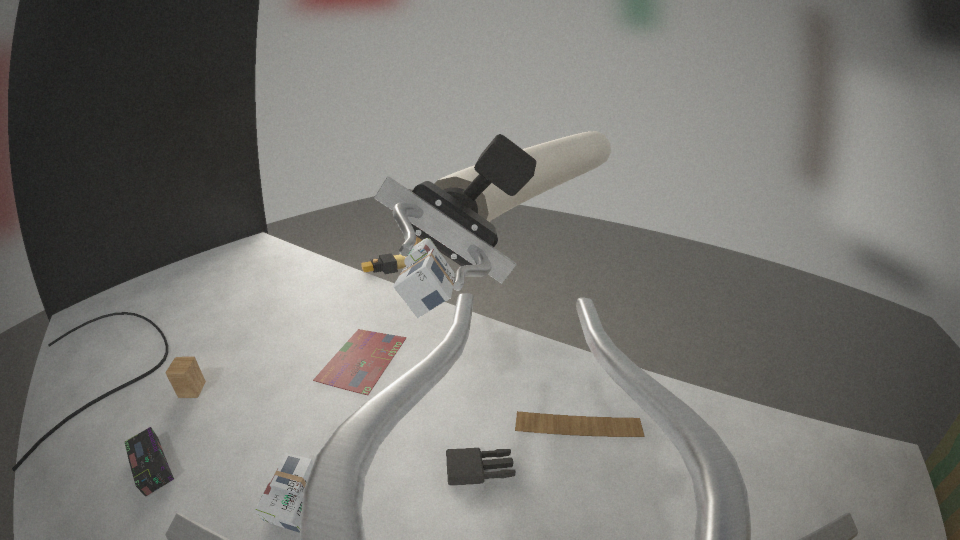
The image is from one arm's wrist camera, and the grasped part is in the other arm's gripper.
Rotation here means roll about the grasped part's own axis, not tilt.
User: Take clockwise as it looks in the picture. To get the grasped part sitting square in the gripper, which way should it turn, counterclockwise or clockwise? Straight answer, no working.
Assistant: counterclockwise

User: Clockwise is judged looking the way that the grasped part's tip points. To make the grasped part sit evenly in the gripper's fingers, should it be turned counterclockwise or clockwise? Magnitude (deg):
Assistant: clockwise, 21°
